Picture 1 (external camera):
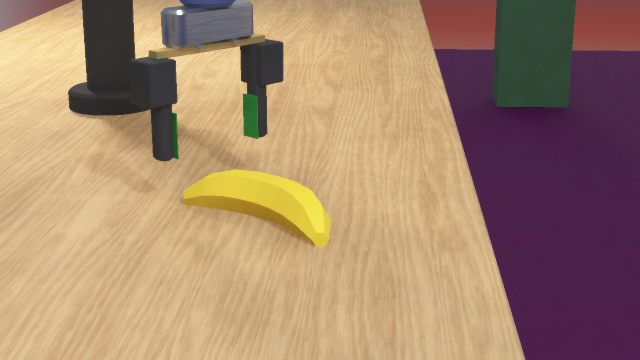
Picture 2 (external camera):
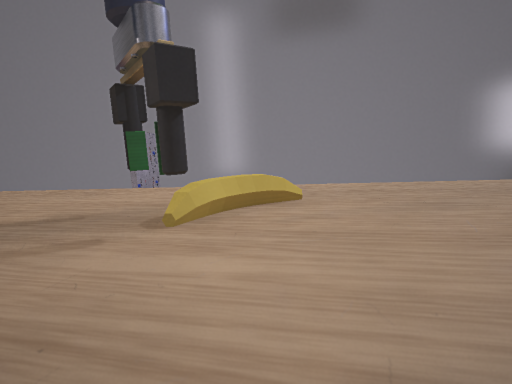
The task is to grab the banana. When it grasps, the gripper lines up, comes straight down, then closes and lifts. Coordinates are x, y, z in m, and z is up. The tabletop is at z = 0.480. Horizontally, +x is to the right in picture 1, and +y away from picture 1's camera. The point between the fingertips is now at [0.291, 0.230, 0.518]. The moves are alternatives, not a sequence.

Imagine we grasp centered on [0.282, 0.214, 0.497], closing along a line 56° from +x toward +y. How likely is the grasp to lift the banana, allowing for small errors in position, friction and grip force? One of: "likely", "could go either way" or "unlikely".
could go either way

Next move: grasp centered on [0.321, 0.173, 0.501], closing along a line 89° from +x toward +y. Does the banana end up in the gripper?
No

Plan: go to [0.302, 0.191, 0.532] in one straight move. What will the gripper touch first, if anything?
Nothing
